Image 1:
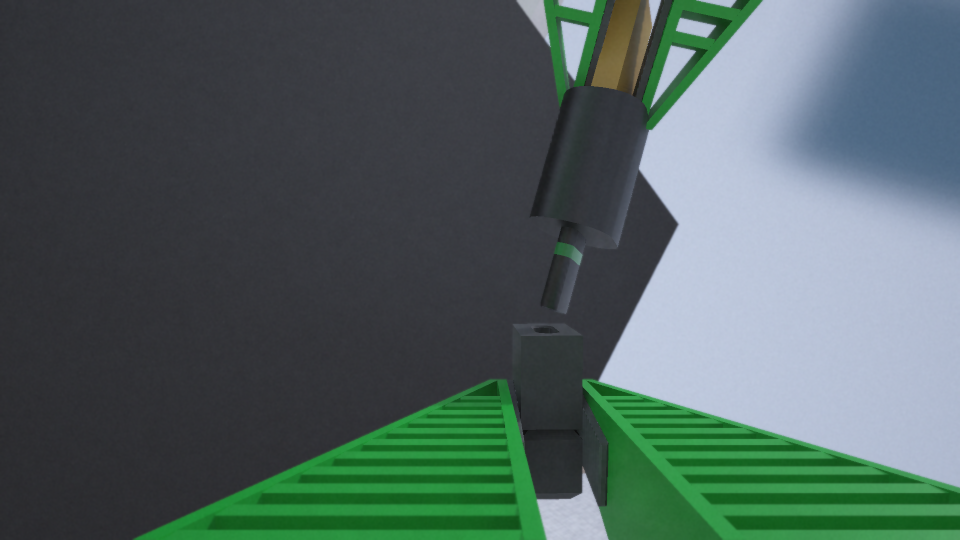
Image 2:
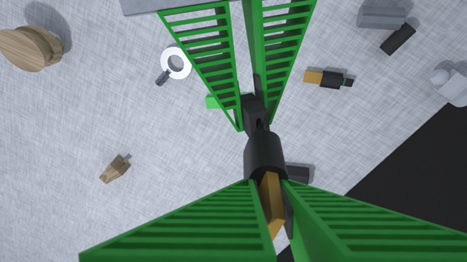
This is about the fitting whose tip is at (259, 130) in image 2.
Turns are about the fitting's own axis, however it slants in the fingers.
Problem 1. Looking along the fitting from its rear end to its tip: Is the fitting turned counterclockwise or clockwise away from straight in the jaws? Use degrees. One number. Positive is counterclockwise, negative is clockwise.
-16
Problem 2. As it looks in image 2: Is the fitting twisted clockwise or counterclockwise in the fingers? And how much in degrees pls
16° clockwise
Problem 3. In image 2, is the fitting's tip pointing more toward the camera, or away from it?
Away
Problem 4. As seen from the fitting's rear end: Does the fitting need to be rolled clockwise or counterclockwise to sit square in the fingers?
Counterclockwise
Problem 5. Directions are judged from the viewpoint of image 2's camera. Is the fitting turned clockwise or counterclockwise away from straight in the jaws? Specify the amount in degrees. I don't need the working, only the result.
16° clockwise
